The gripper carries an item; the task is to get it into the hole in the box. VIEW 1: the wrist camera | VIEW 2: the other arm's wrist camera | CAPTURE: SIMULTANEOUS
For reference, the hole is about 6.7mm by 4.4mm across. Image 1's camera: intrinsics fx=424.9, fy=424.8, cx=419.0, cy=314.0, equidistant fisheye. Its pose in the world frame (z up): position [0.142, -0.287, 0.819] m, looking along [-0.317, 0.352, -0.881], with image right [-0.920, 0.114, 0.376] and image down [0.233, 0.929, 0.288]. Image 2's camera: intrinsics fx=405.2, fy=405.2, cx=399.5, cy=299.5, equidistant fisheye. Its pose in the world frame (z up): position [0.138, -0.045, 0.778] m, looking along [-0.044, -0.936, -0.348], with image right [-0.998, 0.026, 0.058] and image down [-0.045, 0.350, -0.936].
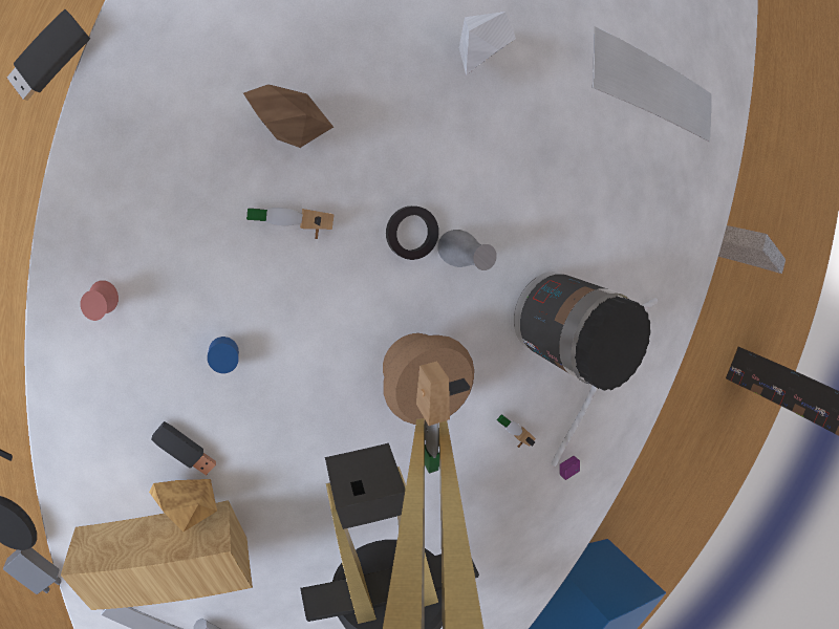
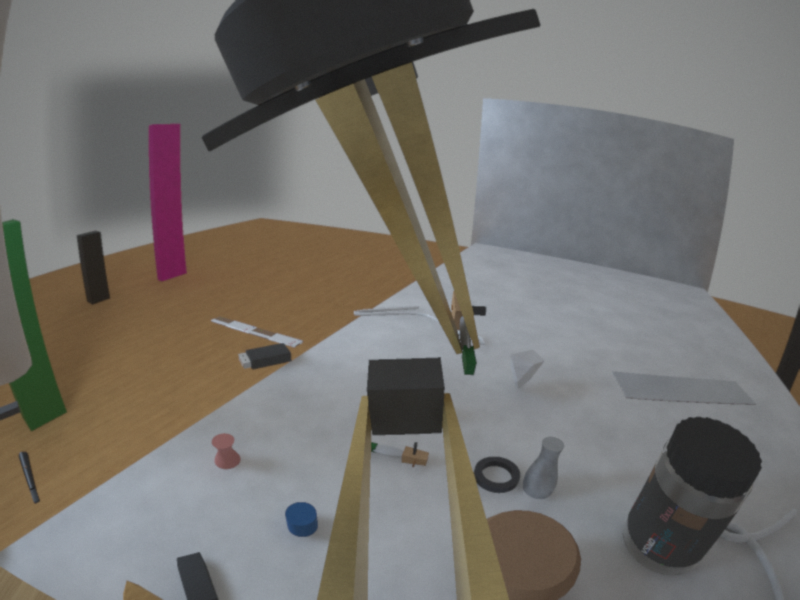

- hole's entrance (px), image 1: (357, 487)
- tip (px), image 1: (430, 466)
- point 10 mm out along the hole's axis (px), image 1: (354, 472)
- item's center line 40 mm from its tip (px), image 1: (433, 392)
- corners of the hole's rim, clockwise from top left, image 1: (350, 482), (361, 479), (365, 493), (353, 496)
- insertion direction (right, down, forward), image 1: [0.03, 0.84, 0.54]
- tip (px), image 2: (470, 370)
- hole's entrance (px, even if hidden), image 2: (395, 371)
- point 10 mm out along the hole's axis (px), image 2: (395, 354)
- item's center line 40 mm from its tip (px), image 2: (460, 309)
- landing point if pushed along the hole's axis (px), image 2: (470, 370)
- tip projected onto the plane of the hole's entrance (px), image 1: (430, 467)
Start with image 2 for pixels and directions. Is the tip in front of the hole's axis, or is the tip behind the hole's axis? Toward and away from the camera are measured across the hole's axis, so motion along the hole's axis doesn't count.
behind
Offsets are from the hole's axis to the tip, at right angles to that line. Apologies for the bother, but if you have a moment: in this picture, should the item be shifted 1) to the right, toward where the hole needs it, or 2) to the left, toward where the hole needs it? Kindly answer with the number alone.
2
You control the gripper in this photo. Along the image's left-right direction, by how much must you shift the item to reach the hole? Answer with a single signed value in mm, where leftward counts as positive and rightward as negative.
+28.5 mm
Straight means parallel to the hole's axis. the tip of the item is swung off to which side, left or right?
left
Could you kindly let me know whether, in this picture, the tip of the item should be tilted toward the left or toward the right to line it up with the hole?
The tip should be tilted toward the right.
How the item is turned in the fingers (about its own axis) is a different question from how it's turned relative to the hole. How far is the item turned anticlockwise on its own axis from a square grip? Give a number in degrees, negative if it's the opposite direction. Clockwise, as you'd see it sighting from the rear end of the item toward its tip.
23.0
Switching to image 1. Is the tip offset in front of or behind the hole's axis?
behind
